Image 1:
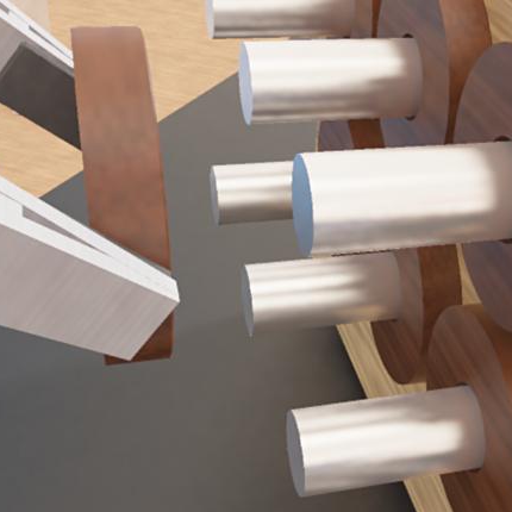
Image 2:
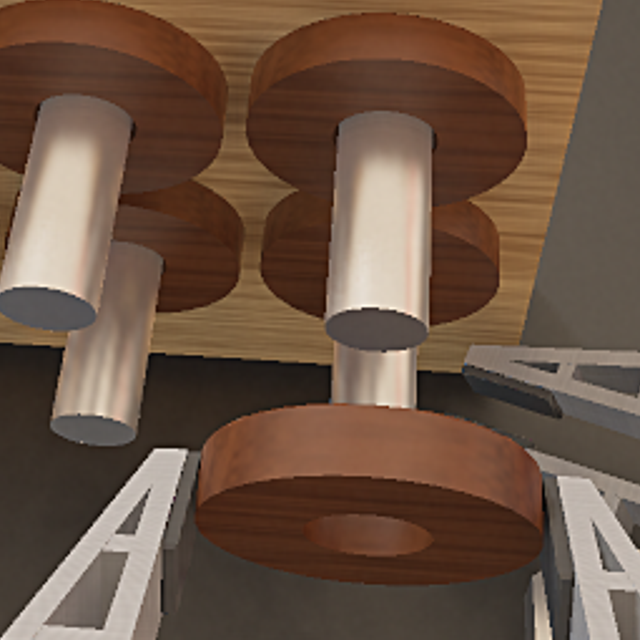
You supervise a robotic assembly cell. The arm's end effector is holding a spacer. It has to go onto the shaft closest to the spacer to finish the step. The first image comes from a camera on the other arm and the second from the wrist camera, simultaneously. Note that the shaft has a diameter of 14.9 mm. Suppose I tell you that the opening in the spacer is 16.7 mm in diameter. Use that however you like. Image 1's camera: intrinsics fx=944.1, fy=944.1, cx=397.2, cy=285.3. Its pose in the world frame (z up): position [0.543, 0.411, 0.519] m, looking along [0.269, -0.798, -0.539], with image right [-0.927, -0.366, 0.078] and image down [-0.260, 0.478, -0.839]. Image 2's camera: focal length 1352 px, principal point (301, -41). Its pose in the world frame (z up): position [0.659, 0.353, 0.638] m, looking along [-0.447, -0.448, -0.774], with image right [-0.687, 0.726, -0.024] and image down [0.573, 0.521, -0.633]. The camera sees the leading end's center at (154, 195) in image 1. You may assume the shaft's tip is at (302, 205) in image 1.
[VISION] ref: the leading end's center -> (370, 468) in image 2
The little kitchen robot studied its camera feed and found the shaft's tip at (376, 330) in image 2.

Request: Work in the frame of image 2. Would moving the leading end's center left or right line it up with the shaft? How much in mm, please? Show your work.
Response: Leading end at (370, 468), shaft at (376, 330)
Gap along the axis ≈ 20.6 mm
Pushed straight on, it lands at (377, 320)
Its miss has a component of 0.1 px right
Scale that way ≈ 7.02 px/mm
Offset = 0.1 / 7.02 = 0.0 mm
Answer: 0.0 mm
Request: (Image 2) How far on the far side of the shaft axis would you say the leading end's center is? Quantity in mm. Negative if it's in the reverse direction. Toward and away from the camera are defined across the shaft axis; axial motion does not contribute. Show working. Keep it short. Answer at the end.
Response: Image 2: leading end at (370, 468), shaft at (376, 330)
Image 1: leading end at (154, 195), shaft at (302, 205)
Let g be the gap along the axis, d the offset away from image 2's camera, and s the offset to the right in image 2
s ≈ 0.0 mm
In image 2 it looks 17.5 mm out along the axis: 0.91 g + 0.41 d = 17.5
In image 1 it looks -2.9 mm across the axis (down is positive): 0.88 d + 0.48 s = -2.9
Solving: g = 20.7 mm, d = -3.3 mm
Answer: -3.3
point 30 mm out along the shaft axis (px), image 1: (84, 221)
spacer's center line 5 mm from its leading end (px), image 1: (116, 198)
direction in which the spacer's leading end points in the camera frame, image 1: [0.95, -0.10, 0.29]
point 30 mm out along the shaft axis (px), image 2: (366, 550)
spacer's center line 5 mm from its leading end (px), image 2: (368, 507)
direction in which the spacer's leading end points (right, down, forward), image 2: [0.08, -0.77, 0.63]
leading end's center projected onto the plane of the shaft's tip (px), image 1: (302, 185)
